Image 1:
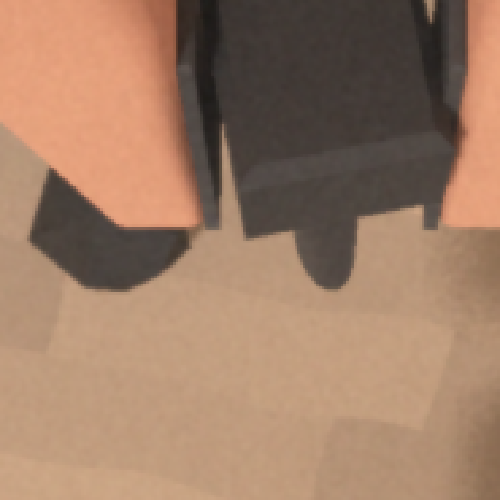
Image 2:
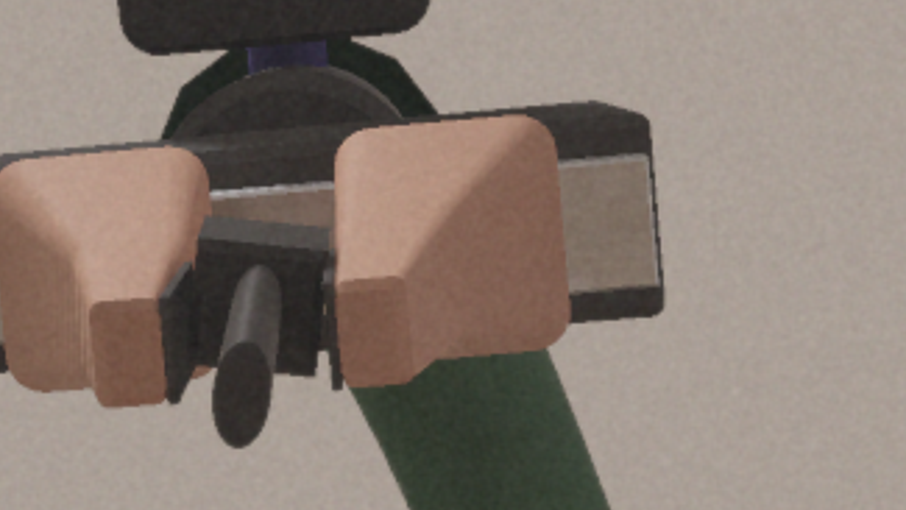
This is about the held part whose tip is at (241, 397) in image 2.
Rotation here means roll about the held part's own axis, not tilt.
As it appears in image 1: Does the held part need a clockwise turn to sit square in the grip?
yes
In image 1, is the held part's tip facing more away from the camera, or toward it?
away
